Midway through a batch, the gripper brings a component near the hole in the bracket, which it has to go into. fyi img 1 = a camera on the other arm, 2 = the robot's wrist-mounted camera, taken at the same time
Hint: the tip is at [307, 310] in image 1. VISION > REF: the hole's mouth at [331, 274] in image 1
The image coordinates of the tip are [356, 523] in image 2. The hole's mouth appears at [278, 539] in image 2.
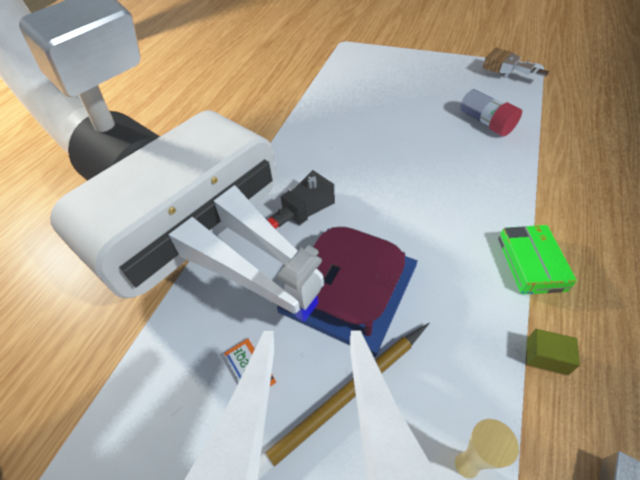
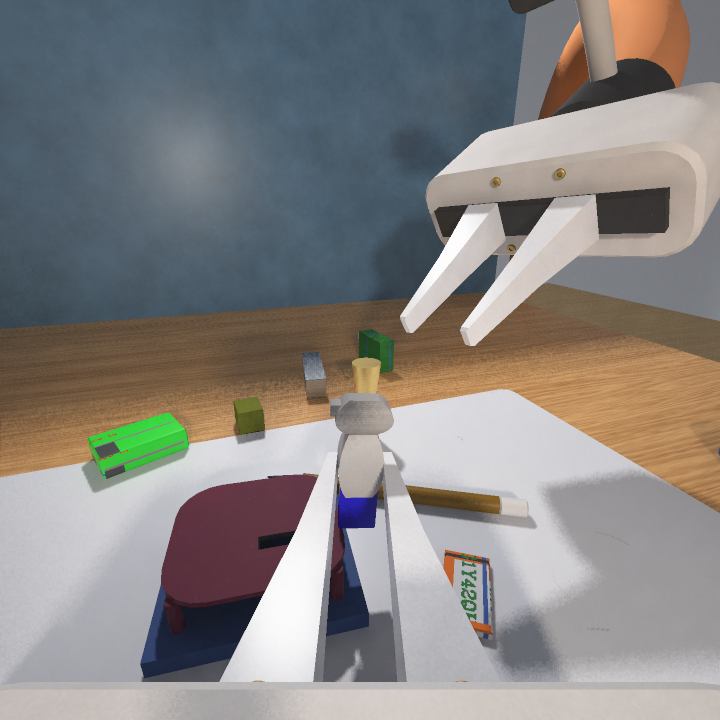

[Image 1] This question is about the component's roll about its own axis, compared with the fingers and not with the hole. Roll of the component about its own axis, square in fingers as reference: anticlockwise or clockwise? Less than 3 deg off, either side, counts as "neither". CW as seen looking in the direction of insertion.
Anticlockwise

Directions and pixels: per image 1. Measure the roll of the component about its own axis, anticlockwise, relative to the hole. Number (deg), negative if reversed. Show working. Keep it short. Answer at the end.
Across its tip, its midline runs from [300, 319] to [314, 301]
Matched to the hole, that would run from [301, 320] to [312, 301]
So it's rolled about 8° clockwise
Answer: -8

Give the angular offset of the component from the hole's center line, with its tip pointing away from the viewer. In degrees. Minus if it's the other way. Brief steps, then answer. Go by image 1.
Tip at [307, 310]
50 mm back along its center line: [299, 269]
If it were straight, that would be at [300, 264]
The difference has a component of 5.1 px toward the viewer
At about 1.55 px/mm, that's 5.1 / 1.55 = 3.3 mm
Its upper end leans asin(3.3 / 50) = 4° that way, so its tip points away from the viewer
Answer: 4

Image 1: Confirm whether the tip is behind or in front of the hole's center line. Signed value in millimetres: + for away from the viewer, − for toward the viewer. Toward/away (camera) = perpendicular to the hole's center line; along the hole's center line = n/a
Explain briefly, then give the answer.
Image 1: tip at [307, 310], hole at [331, 274]
Image 2: tip at [356, 523], hole at [278, 539]
Let g be the gap along the axis, d the offset away from image 1's camera, and s the offset to the right in image 1
s ≈ -17.7 mm
In image 1 it looks -21.7 mm out along the axis: 0.56 g + 0.83 d + 0.05 s = -21.7
In image 2 it looks 0.5 mm out along the axis: 0.72 g - 0.35 d + 0.6 s = 0.5
Solving: g = 2.5 mm, d = -26.7 mm
Answer: -26.7

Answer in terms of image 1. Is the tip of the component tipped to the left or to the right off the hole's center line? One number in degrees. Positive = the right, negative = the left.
1
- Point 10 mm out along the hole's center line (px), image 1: [331, 266]
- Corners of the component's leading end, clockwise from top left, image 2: [338, 519], [372, 518], [373, 527], [339, 528]
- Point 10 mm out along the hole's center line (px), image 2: [276, 520]
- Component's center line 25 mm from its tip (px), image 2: [359, 472]
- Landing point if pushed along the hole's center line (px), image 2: [356, 527]
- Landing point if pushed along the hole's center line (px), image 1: [307, 312]

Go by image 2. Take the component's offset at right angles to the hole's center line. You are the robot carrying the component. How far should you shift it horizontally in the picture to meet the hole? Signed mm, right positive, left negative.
-32.0 mm

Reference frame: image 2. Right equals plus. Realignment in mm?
-32.0 mm

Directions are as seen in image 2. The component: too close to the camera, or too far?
Too far
